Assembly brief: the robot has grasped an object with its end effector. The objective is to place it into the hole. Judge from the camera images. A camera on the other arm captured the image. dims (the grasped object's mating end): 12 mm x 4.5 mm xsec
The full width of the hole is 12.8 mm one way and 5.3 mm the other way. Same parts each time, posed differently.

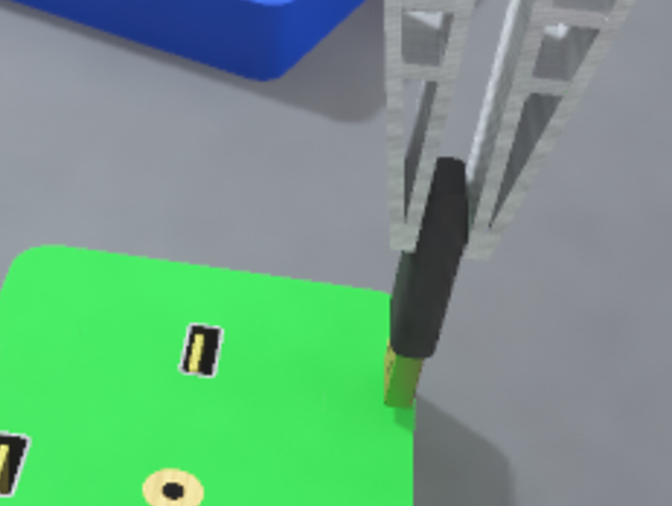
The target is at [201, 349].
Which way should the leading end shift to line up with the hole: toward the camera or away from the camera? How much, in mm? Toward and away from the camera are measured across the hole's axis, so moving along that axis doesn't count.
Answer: 1.9 mm away
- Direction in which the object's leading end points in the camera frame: [-0.04, 0.73, 0.68]

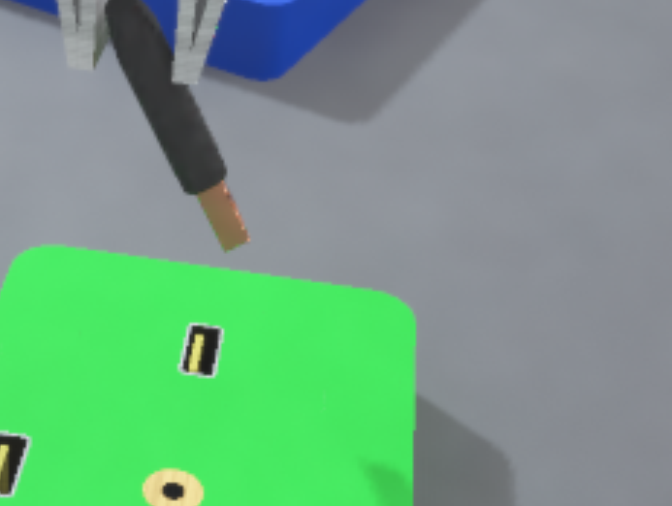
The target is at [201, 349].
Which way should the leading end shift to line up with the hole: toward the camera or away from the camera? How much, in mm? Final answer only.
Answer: 1.2 mm away
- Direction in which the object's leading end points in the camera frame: [0.44, 0.71, 0.55]

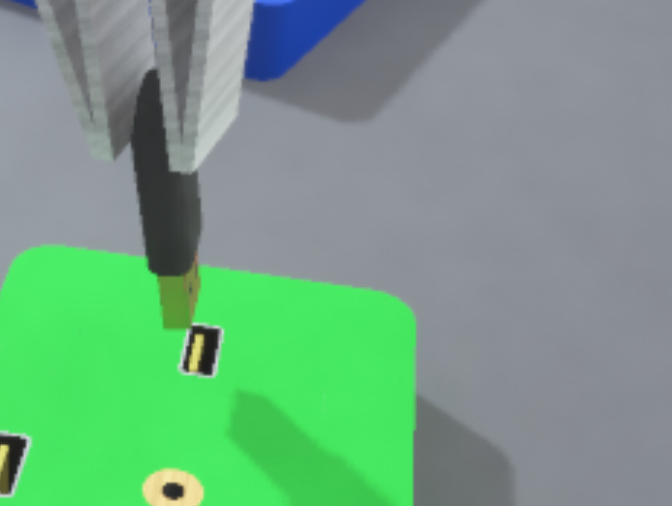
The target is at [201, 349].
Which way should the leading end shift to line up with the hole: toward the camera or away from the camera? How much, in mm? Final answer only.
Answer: 3.2 mm away
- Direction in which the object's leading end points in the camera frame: [0.13, 0.74, 0.66]

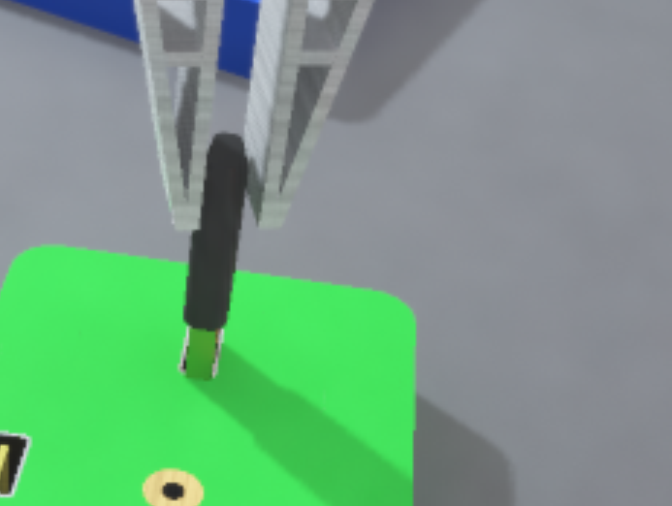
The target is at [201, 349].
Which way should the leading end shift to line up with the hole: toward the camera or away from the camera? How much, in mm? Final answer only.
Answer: 2.2 mm away
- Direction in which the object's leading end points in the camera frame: [-0.04, 0.73, 0.68]

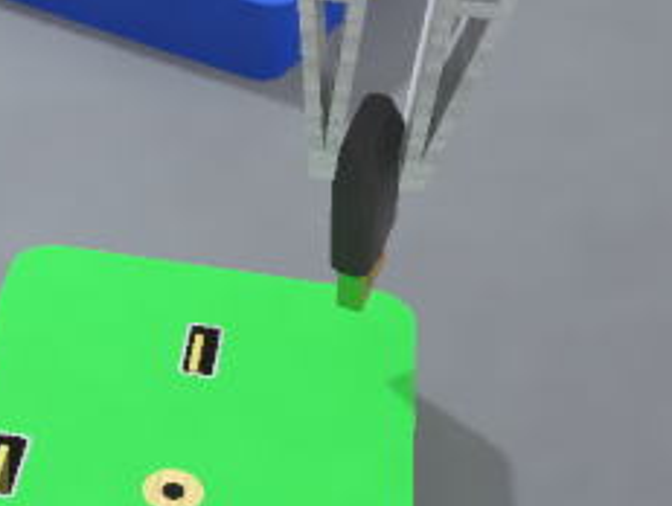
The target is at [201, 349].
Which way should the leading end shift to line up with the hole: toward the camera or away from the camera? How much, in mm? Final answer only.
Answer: 12.2 mm toward
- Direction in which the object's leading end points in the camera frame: [0.14, 0.50, 0.85]

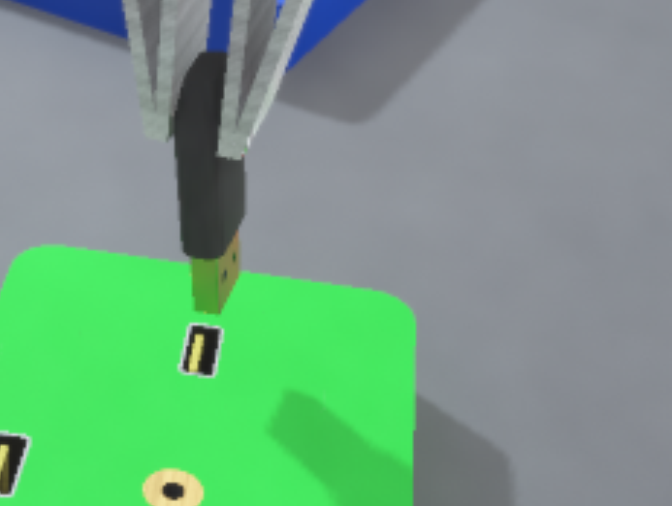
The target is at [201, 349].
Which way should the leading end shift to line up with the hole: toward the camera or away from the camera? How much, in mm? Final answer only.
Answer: 0.1 mm away
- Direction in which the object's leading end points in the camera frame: [0.10, 0.74, 0.66]

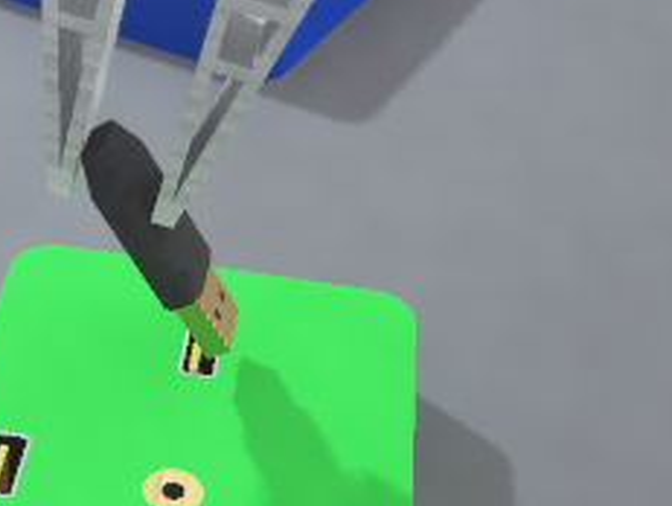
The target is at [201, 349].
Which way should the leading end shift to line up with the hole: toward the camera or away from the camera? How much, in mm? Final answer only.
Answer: 1.9 mm away
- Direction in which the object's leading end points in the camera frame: [0.52, 0.70, 0.49]

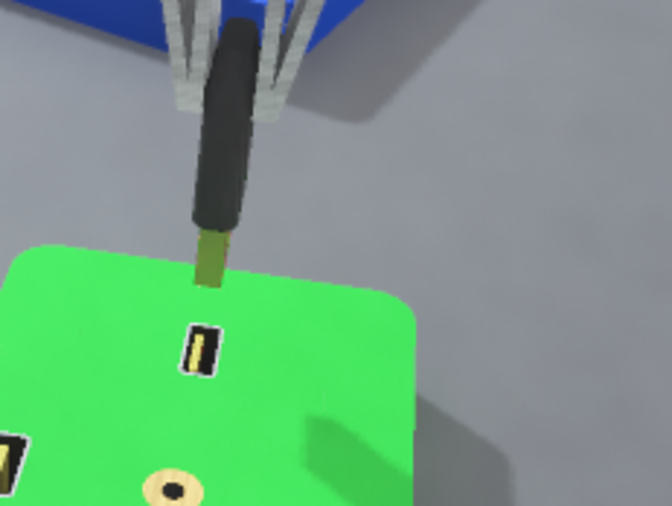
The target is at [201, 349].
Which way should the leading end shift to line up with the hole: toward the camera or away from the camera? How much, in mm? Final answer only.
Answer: 0.0 mm
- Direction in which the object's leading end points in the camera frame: [-0.04, 0.73, 0.68]
